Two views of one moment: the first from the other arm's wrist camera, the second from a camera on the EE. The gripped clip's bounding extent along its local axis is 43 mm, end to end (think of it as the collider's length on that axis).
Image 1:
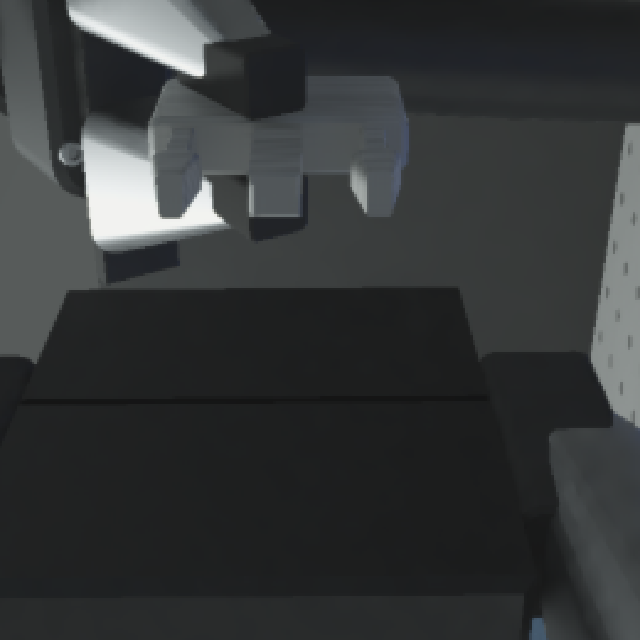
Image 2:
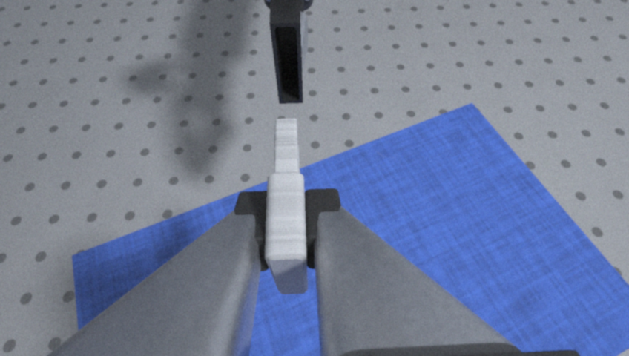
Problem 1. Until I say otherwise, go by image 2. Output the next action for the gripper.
It's lined up and straight, so push it straight in.
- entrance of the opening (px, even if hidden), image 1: x=264, y=334
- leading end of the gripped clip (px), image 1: x=274, y=195
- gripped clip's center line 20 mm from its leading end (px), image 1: x=278, y=147
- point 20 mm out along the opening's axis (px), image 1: x=270, y=255
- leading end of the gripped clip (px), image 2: x=289, y=149
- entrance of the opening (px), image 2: x=288, y=68
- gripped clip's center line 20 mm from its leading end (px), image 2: x=289, y=203
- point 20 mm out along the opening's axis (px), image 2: x=288, y=106
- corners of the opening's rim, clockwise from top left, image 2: x=274, y=27, x=296, y=26, x=299, y=100, x=282, y=101
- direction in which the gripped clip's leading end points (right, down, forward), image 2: [-0.04, -0.86, 0.51]
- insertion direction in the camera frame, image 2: [-0.04, -0.86, 0.51]
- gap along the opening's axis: 39.5 mm
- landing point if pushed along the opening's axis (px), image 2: x=288, y=68
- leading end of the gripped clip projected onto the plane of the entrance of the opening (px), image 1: x=264, y=334
